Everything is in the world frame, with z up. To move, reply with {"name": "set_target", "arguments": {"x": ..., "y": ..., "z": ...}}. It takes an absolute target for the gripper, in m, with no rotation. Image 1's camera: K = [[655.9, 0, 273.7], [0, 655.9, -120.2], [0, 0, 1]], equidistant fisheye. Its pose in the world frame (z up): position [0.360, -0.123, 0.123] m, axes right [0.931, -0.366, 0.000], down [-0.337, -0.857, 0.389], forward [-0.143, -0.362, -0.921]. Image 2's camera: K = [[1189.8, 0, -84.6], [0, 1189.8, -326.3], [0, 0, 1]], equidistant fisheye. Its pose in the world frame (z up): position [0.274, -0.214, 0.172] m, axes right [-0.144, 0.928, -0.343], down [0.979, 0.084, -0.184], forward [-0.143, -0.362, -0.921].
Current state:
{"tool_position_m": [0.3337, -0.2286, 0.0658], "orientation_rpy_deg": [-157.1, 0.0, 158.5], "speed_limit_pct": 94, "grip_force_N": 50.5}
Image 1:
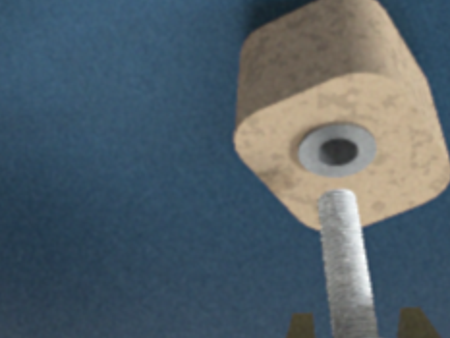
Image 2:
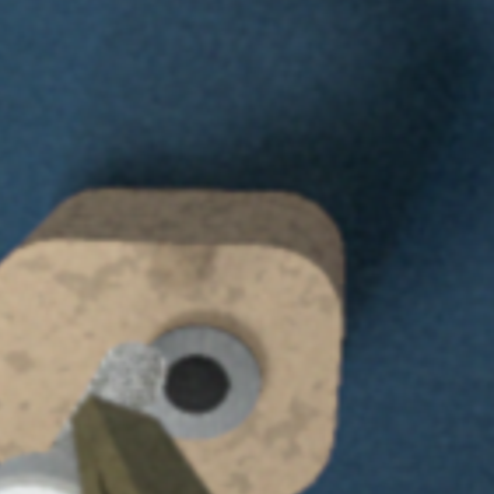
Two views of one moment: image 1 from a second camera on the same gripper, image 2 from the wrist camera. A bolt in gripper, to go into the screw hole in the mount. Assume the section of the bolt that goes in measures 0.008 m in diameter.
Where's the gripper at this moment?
[0.3337, -0.2286, 0.0658]

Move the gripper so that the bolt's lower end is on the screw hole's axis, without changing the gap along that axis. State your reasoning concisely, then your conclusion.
Now at [0.3337, -0.2286, 0.0658]
Move by [0.0032, 0.0074, 0.0000]
x: 0.3337 + 0.0032 = 0.3369
y: -0.2286 + 0.0074 = -0.2212
z: 0.0658 + 0.0000 = 0.0658
=> {"name": "set_target", "arguments": {"x": 0.3369, "y": -0.2212, "z": 0.0658}}

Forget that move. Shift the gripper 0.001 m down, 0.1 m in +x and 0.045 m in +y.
{"name": "set_target", "arguments": {"x": 0.4337, "y": -0.1836, "z": 0.0648}}
